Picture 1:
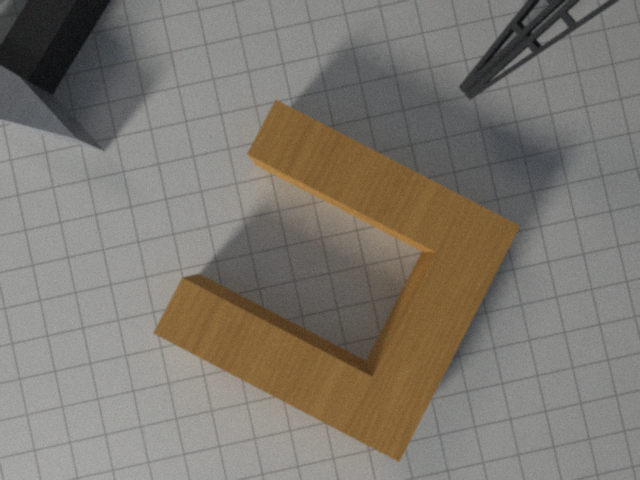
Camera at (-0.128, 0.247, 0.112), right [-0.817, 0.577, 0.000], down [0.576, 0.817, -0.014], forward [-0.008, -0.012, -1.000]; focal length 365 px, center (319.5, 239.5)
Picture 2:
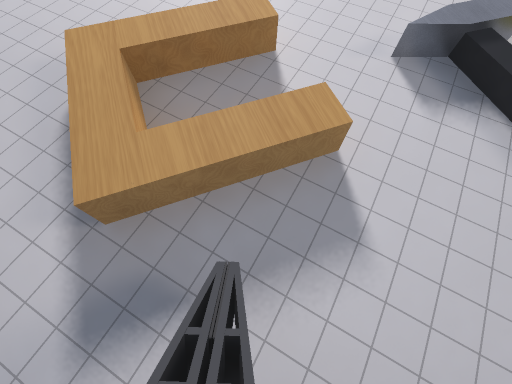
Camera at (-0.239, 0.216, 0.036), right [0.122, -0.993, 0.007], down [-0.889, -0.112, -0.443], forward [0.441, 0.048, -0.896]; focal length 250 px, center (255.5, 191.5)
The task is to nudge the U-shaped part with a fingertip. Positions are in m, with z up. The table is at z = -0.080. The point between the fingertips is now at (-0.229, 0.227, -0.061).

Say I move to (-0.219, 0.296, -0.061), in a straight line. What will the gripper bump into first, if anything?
Nothing

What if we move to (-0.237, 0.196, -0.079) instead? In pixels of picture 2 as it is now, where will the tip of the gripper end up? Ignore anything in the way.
(302, 315)

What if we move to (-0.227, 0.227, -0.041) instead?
(222, 266)

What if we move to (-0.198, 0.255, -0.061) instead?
(176, 197)
